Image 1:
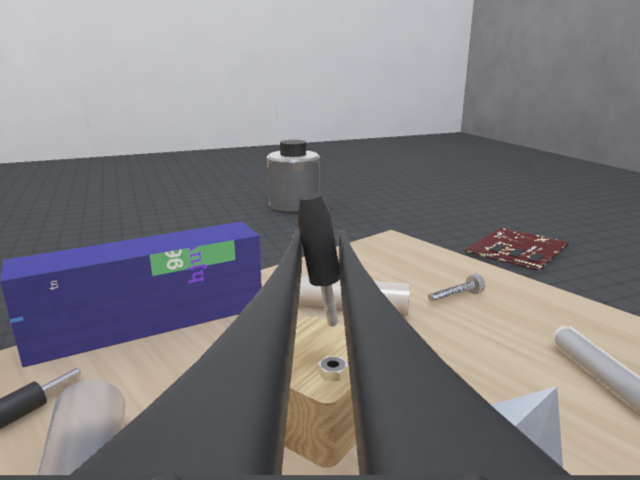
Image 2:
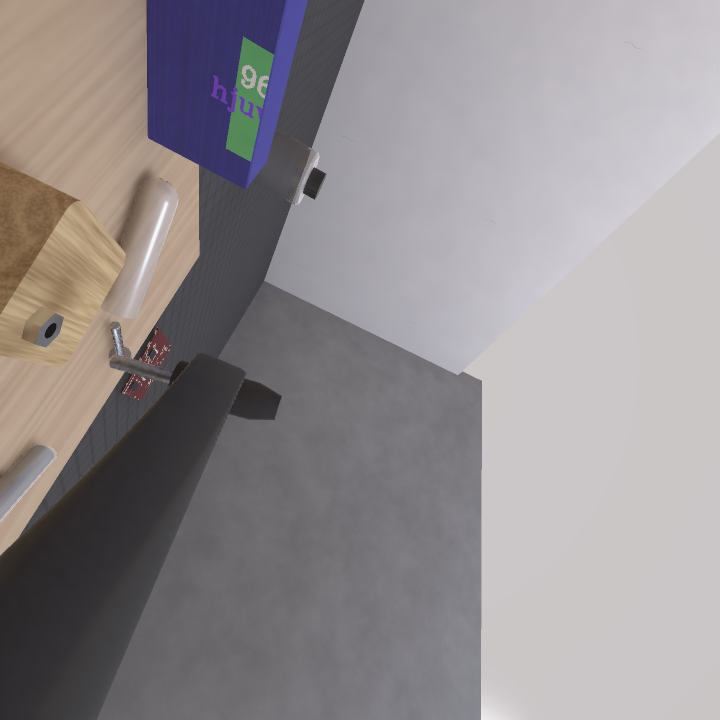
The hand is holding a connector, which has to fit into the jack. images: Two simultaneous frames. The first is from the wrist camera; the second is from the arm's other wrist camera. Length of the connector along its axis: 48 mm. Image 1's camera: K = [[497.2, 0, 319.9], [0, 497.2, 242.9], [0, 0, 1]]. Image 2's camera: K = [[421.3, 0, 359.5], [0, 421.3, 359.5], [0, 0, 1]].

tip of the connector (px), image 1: (333, 324)
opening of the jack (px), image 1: (333, 364)
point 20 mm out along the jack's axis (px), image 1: (333, 316)
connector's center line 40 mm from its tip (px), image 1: (314, 218)
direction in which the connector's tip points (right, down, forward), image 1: [0.16, 0.92, 0.36]
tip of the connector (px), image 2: (111, 360)
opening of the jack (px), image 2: (50, 330)
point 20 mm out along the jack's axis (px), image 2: (123, 361)
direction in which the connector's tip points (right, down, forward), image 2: [-0.95, -0.29, -0.11]
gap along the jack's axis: 17.7 mm
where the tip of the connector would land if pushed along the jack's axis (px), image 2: (46, 332)
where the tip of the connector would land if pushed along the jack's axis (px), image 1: (332, 367)

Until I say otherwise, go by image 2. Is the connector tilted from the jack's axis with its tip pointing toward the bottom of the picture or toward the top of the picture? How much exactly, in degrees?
down, 7°

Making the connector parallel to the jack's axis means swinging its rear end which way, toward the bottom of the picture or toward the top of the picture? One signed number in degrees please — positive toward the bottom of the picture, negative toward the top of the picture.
7

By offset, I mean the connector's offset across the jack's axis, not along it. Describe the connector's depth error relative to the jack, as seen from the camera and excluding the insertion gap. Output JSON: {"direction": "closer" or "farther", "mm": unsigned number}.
{"direction": "closer", "mm": 1.5}

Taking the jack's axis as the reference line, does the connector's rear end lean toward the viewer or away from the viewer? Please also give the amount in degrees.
toward, 6°

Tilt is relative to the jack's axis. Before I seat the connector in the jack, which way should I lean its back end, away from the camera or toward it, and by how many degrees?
Away from the camera, by 6 degrees.

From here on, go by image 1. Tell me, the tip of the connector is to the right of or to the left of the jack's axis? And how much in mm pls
0.0 mm
